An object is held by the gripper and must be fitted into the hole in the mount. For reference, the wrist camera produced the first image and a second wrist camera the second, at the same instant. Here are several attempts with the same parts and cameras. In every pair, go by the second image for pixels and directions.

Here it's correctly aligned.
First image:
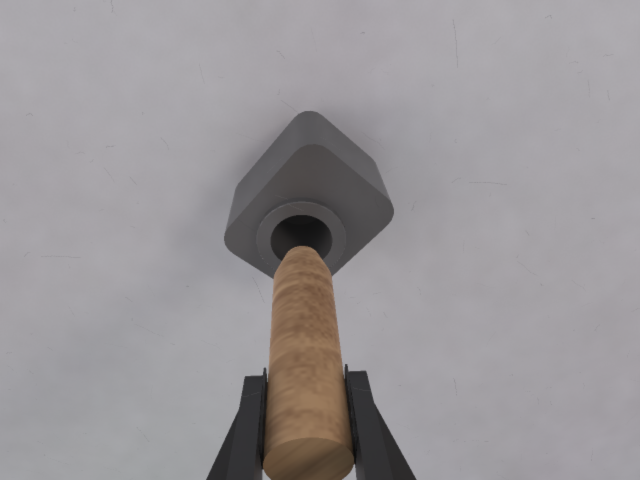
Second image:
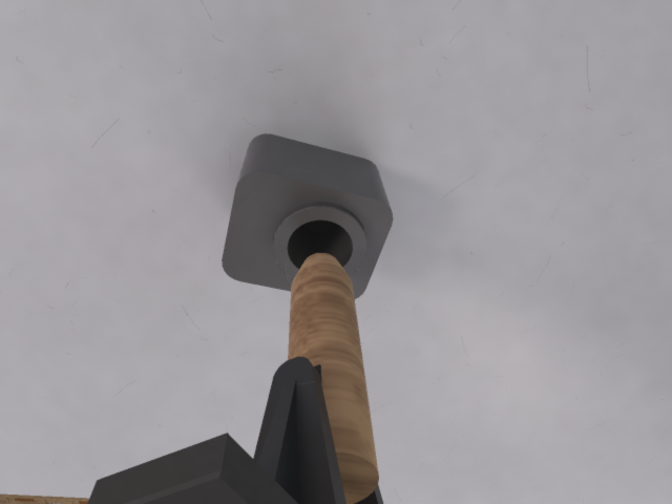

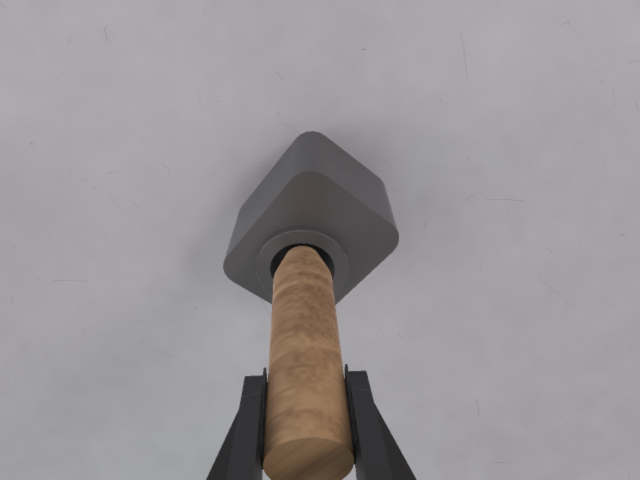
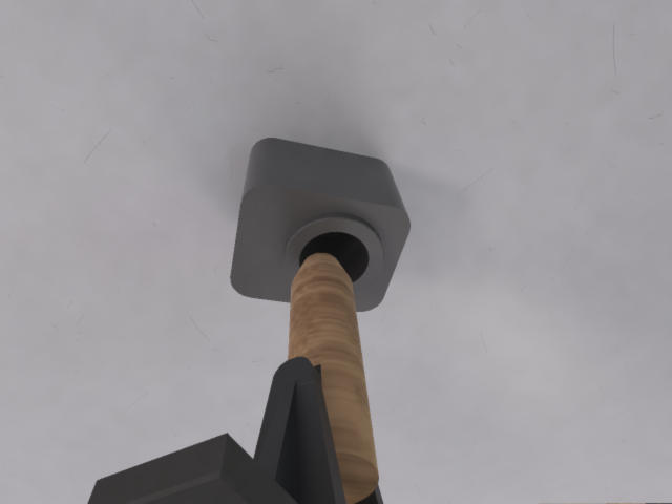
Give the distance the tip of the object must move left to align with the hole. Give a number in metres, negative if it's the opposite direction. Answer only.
-0.005
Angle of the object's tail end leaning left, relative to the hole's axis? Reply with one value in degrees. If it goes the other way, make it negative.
1
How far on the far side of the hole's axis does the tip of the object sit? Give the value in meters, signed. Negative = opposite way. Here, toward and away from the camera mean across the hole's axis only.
0.002
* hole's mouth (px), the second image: [334, 261]
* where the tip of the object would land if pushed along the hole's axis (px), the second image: [320, 266]

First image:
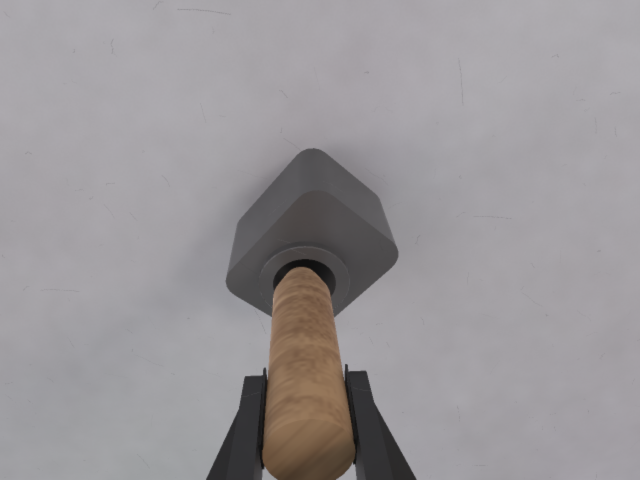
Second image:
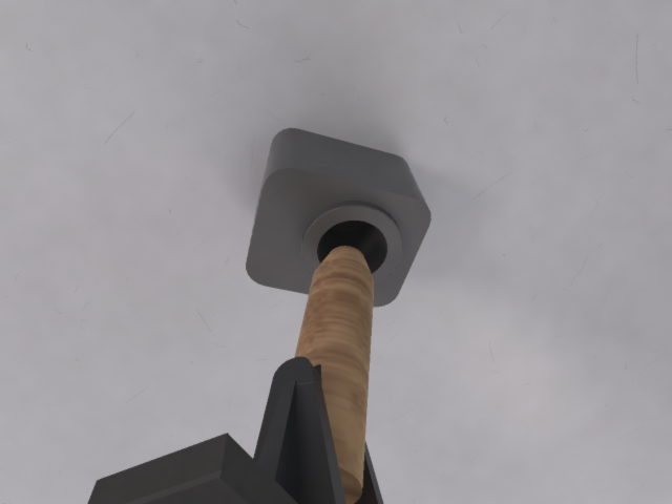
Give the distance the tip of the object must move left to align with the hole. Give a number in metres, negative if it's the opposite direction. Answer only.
-0.003
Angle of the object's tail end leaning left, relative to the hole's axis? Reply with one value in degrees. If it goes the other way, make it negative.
9
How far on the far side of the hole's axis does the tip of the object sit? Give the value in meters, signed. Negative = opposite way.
0.002
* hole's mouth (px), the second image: [352, 251]
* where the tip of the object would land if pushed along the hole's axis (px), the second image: [345, 257]
